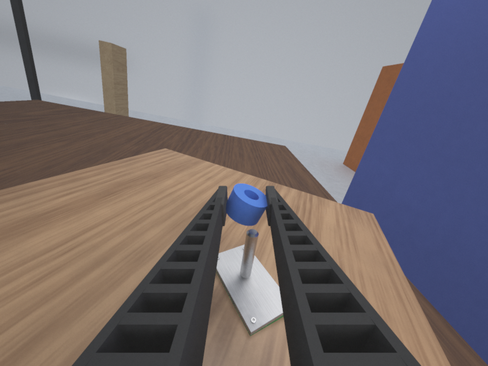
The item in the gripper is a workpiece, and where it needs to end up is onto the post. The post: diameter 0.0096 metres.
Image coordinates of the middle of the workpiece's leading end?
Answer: [241, 212]

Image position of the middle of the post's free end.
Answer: [252, 231]

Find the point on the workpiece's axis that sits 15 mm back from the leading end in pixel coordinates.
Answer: [250, 197]

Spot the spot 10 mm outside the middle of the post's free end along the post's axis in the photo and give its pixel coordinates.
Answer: [254, 221]

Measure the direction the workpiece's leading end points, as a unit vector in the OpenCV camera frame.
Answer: [-0.41, 0.81, 0.41]

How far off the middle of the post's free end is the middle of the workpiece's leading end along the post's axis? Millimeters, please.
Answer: 12.7 mm

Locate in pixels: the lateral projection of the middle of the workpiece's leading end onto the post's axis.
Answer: [255, 218]

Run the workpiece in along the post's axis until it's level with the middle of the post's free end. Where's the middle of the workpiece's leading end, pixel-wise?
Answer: [239, 226]

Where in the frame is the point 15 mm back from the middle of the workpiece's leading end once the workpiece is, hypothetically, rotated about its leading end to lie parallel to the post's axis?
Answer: [244, 196]

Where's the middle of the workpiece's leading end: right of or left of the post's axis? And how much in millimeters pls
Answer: Left, 10.7 mm

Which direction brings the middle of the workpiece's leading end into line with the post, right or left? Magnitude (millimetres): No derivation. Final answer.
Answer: Right, 10.7 mm

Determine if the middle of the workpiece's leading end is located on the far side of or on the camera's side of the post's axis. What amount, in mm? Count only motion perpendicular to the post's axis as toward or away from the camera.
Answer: Far side, 4.1 mm

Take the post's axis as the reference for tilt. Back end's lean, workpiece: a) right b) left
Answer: a

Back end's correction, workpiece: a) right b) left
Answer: b
